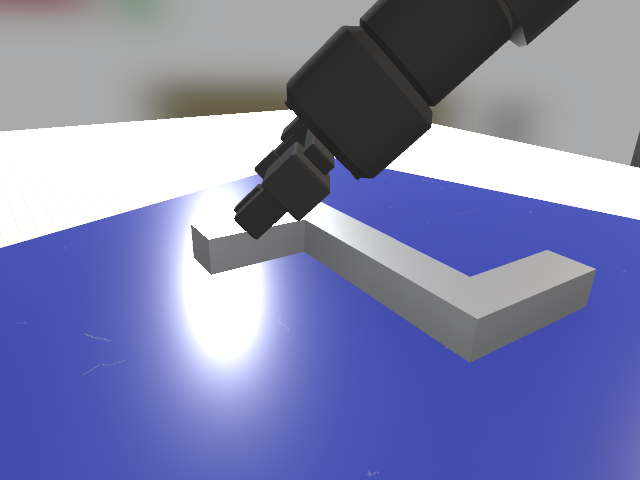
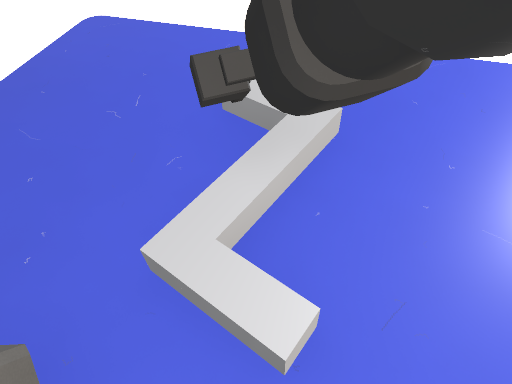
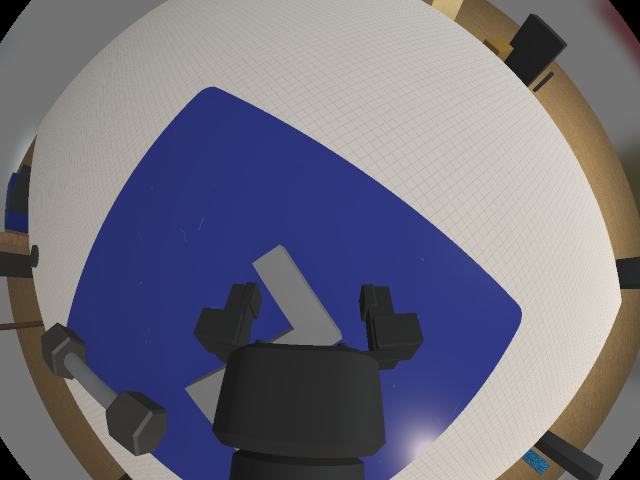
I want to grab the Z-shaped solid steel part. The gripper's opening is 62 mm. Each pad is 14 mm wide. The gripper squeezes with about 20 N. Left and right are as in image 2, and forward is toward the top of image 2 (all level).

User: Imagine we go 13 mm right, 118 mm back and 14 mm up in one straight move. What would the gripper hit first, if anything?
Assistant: Nothing
